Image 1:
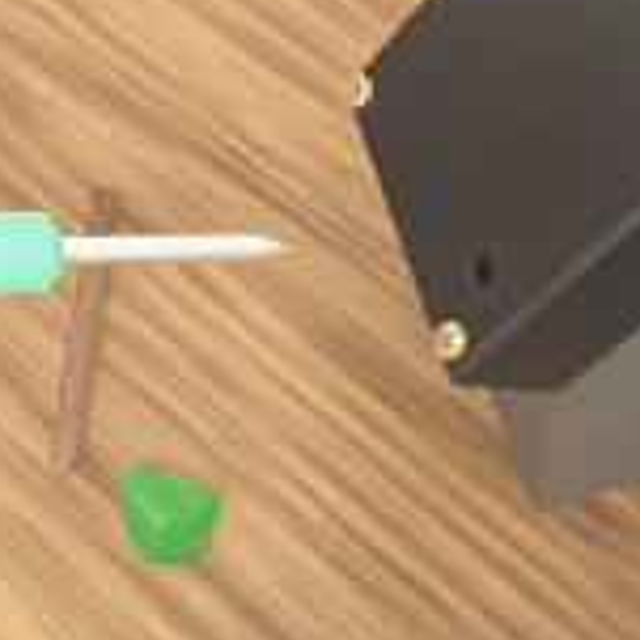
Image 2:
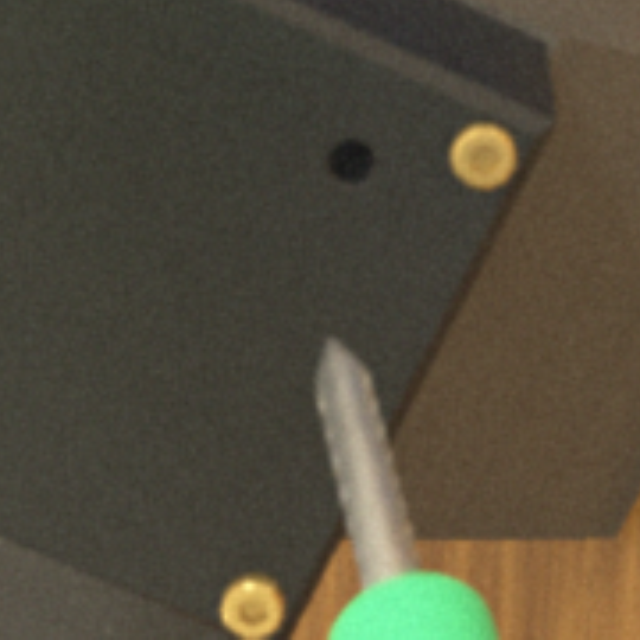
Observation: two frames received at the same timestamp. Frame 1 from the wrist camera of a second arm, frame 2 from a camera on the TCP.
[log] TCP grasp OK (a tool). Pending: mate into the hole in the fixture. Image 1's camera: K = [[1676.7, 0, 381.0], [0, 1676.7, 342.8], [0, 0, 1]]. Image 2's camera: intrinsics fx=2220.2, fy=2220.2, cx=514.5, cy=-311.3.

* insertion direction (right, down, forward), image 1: [0.77, 0.06, 0.63]
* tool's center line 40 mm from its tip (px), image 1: x=31, y=252
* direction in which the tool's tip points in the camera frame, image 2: [-0.21, -0.25, 0.95]
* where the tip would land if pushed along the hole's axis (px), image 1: x=481, y=271
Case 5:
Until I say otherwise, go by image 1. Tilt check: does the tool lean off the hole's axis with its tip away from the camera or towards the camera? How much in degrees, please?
towards, 9°
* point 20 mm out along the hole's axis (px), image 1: x=388, y=259
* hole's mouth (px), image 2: x=352, y=163
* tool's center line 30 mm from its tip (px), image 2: x=390, y=568
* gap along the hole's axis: 39 mm
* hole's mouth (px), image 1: x=481, y=270
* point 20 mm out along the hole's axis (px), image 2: x=342, y=246
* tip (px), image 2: x=331, y=340
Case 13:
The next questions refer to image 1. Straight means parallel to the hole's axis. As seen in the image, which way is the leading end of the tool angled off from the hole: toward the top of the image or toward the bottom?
top
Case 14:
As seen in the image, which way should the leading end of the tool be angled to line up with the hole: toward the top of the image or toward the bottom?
bottom
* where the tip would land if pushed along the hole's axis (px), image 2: x=352, y=162
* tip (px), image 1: x=290, y=247
